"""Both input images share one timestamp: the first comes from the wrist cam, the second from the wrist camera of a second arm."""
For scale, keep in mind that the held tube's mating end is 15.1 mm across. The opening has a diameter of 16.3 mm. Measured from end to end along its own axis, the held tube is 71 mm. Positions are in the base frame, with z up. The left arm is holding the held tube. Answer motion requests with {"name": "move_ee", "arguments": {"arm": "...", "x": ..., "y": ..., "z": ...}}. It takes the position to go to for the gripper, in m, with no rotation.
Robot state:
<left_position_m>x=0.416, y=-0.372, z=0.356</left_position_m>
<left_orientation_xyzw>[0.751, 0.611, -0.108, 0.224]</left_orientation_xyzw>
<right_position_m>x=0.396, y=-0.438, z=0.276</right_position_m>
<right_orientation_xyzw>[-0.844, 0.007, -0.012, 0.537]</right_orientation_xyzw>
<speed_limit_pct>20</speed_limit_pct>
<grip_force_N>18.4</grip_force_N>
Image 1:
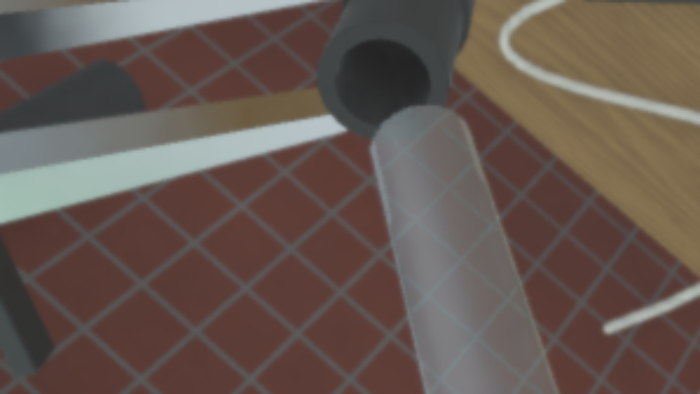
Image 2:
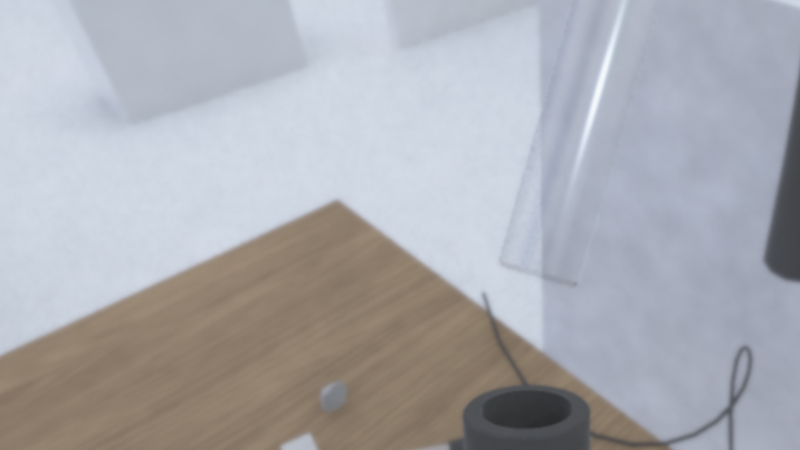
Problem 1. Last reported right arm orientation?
[-0.844, 0.007, -0.012, 0.537]
